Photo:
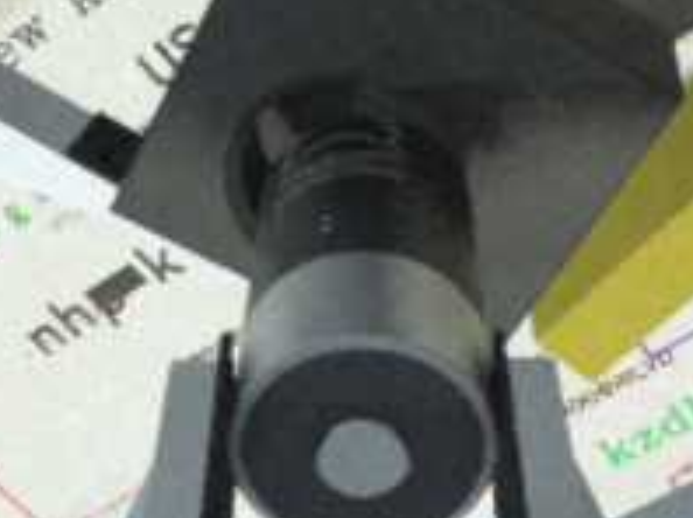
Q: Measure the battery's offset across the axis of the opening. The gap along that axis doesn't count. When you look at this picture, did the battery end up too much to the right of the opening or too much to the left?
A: right
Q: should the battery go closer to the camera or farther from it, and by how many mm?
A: farther from the camera, 2.1 mm
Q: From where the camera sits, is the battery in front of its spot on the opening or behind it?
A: in front
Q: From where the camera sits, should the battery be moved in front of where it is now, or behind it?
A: behind
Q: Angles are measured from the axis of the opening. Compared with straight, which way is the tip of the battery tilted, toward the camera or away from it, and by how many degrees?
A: Away from the camera, 2°
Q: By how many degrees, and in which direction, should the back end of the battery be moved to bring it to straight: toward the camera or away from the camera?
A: 2°, away from the camera
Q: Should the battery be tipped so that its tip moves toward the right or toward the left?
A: Its tip should move toward the right.
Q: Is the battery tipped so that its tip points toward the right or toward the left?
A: Its tip points toward the left.
